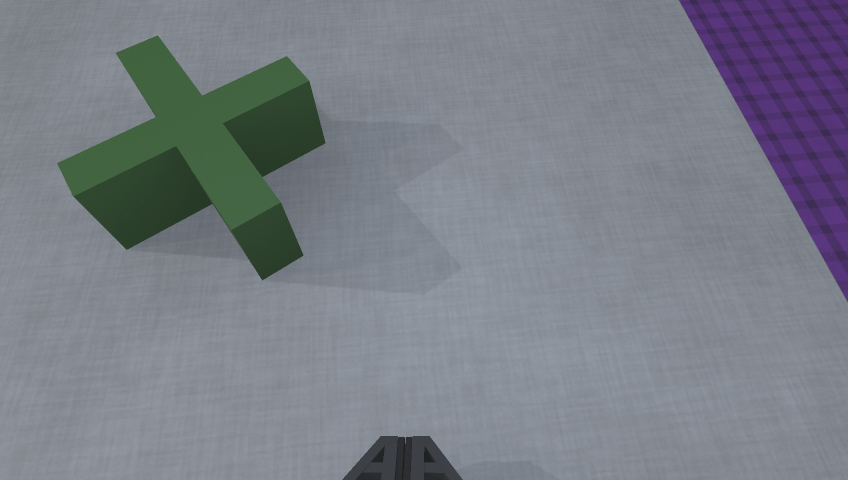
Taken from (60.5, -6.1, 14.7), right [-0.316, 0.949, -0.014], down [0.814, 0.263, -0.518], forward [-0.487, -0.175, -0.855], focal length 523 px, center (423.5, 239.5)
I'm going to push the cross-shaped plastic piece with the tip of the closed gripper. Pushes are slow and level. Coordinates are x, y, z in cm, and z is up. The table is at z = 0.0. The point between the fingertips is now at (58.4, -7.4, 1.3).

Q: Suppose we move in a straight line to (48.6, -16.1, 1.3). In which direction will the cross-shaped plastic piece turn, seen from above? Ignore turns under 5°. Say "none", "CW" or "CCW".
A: CCW

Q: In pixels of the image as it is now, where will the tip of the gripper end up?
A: (271, 93)

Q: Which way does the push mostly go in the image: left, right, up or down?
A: up
